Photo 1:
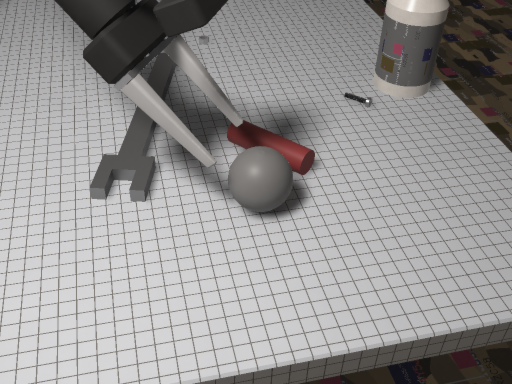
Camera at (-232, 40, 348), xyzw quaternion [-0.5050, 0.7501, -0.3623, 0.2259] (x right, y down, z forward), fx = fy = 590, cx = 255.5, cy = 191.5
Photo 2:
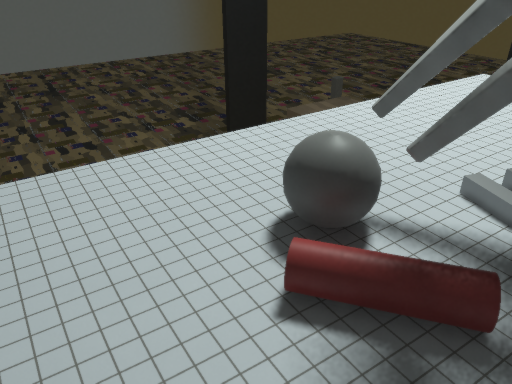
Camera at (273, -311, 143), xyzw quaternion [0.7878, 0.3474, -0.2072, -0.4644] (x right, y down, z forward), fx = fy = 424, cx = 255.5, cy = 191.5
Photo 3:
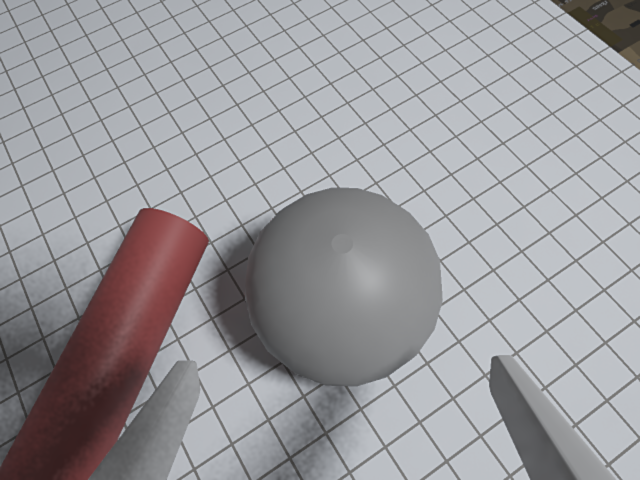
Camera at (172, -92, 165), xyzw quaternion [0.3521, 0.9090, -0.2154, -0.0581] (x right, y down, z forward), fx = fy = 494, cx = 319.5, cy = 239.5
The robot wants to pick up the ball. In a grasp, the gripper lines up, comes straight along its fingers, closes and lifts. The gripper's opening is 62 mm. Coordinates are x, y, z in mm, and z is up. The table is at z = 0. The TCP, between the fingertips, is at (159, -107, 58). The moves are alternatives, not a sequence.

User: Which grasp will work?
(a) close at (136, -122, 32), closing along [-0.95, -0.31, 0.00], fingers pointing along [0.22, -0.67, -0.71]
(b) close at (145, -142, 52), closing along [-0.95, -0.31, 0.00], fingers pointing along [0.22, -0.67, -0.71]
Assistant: (a)

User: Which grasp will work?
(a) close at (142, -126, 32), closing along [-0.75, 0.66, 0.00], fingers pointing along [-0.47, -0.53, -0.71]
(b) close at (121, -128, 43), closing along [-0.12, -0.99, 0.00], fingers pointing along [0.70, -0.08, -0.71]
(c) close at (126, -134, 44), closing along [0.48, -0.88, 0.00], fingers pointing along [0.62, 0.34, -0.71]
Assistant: (a)

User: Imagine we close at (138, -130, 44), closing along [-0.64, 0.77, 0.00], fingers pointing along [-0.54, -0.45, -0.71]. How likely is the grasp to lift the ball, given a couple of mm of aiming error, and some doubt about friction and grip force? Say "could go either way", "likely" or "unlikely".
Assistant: could go either way

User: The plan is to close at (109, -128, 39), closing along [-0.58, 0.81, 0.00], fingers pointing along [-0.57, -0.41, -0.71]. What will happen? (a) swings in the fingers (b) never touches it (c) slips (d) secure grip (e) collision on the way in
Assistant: e

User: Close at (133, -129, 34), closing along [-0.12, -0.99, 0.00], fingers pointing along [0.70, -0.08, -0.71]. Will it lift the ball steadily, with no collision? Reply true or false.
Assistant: true

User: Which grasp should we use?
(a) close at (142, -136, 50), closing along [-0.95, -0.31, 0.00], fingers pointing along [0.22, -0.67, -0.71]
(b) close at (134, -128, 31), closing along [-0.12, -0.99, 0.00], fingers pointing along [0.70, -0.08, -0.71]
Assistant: (b)
